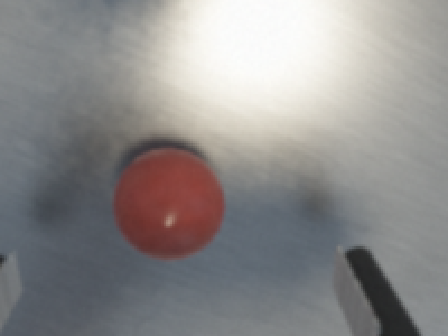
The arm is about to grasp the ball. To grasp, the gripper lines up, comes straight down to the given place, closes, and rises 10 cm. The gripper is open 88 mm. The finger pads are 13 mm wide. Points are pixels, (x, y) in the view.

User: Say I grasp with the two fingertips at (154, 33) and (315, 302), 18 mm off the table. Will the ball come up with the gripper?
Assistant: No
